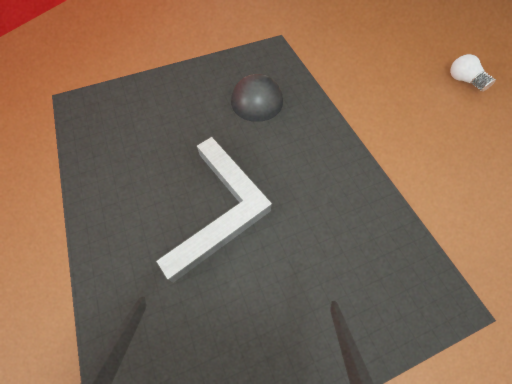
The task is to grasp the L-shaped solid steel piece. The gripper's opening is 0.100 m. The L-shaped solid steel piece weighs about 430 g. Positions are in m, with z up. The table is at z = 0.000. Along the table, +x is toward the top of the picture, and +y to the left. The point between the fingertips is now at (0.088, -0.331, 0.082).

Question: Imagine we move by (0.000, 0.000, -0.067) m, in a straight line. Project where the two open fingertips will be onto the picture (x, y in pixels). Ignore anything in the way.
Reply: (177, 311) and (309, 314)

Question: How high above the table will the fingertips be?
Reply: 0.014 m

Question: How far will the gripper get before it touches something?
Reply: All the way

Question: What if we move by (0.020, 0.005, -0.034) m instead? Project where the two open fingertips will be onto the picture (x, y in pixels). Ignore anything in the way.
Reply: (160, 275) and (307, 278)

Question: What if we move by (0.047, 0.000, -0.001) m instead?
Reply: (160, 221) and (321, 224)

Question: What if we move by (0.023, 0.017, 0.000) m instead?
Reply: (122, 259) and (295, 263)

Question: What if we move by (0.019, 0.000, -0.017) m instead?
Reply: (160, 271) and (320, 274)

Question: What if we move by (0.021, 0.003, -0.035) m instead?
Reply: (165, 274) and (310, 277)

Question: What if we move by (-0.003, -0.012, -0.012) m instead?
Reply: (172, 309) and (347, 313)

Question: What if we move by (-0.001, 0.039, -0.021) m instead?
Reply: (93, 306) and (258, 310)
